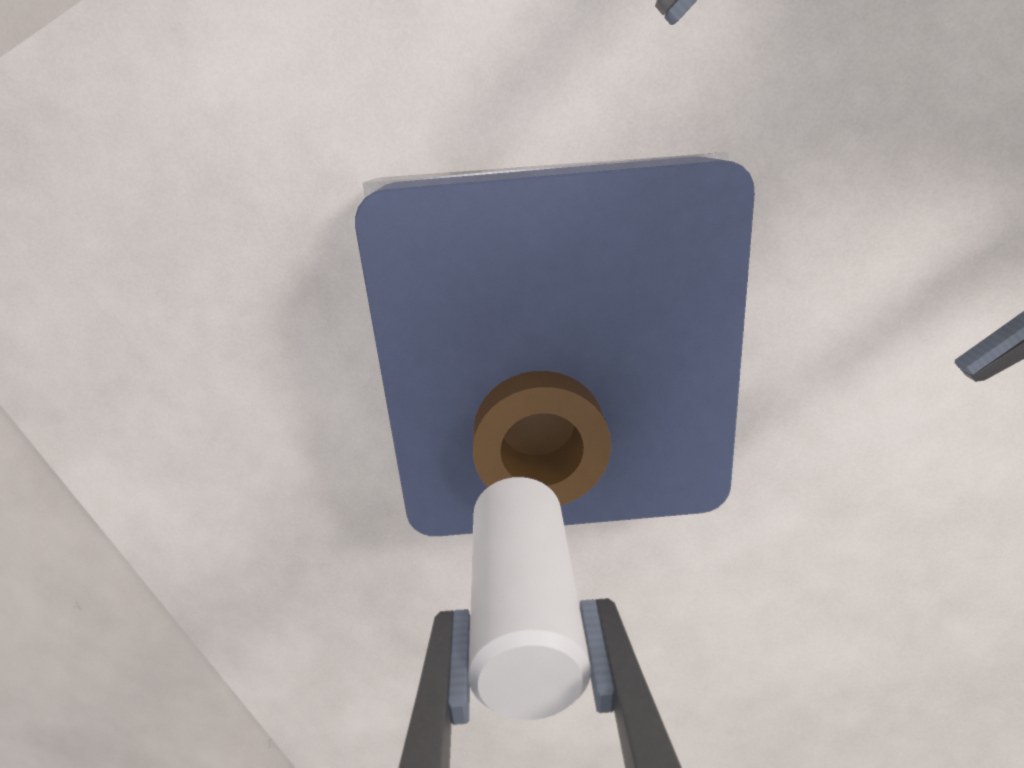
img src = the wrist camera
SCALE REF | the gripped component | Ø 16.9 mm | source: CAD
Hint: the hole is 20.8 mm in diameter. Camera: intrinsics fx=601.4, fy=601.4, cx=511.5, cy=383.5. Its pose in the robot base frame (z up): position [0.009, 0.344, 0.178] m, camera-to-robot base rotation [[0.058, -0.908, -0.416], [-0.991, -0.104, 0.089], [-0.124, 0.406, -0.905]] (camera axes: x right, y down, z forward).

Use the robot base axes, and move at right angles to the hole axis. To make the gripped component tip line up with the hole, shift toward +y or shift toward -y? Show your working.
Move to the right ≈ 7.1 mm, along [0.18, -0.97, -0.16]
Move away from the viewer ≈ 6.4 mm, along [-0.98, -0.18, -0.01]
y: 7.1 × -0.97 + 6.4 × -0.18 = -8.0 mm
Answer: -y
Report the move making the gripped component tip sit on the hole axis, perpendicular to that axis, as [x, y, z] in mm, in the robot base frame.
[-5.0, -8.0, -1.2]
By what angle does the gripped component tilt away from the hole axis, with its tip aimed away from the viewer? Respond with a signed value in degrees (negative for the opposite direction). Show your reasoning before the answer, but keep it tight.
Tip at [517, 510]
30 mm back along its center line: [526, 630]
If it were straight, that would be at [526, 628]
The difference has a component of 1.1 px away from the viewer
At about 5.04 px/mm, that's 1.1 / 5.04 = 0.2 mm
Its tail end leans asin(0.2 / 30) = 0° that way
Answer: 0
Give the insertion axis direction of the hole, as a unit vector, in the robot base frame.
[-0.02, 0.16, -0.99]
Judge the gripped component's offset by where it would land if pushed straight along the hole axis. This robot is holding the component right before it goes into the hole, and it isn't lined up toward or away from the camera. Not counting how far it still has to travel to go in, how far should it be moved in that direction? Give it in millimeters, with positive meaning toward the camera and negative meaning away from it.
-6.4 mm
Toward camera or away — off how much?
6.4 mm toward the camera.
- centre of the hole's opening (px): [542, 450]
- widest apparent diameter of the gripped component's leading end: 73 px
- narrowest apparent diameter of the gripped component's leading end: 60 px
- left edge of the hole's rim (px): [500, 455]
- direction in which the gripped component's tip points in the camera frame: [-0.04, -0.40, 0.91]
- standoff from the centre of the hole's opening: 32.6 mm
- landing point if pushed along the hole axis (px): [510, 431]
